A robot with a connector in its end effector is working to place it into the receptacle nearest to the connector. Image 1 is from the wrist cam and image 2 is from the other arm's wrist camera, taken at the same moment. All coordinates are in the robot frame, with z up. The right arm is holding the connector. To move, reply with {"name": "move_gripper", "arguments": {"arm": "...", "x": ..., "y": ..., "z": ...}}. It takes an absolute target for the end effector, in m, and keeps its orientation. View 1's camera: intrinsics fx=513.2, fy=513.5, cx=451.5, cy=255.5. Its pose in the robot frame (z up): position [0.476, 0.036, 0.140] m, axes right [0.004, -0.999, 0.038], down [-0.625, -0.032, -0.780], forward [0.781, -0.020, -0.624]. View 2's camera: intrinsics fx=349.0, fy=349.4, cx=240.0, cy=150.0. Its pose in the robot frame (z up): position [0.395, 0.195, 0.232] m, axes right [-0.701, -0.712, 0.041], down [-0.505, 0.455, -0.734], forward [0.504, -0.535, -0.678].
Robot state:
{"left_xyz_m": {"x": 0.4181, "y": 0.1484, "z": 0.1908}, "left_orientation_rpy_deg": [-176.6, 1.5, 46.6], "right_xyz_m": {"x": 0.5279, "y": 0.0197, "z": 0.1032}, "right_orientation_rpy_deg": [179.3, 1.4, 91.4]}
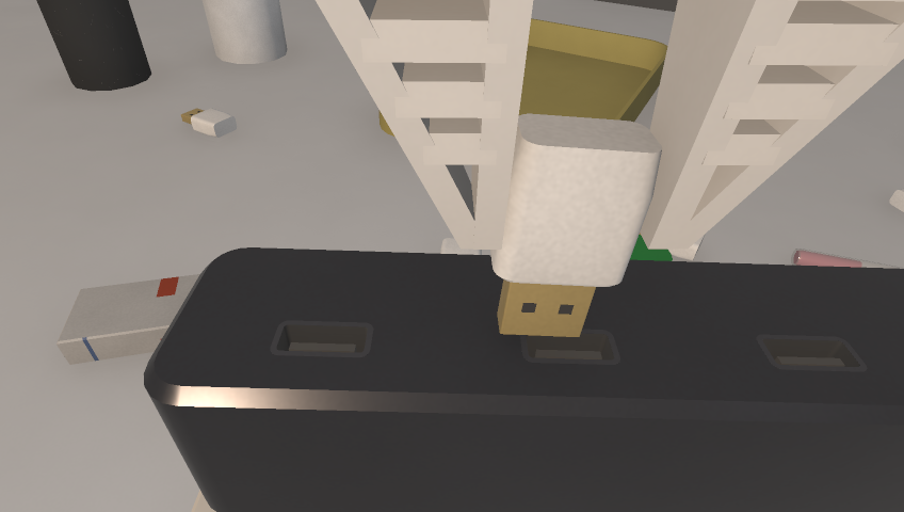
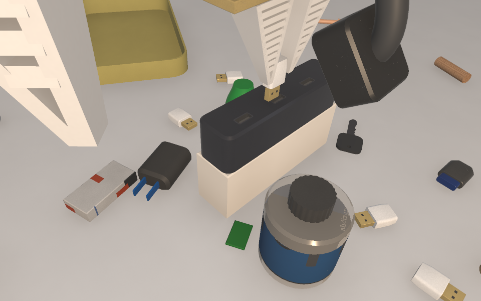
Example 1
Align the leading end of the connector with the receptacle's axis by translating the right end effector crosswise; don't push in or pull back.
{"name": "move_gripper", "arguments": {"arm": "right", "x": 0.5255, "y": 0.0151, "z": 0.1032}}
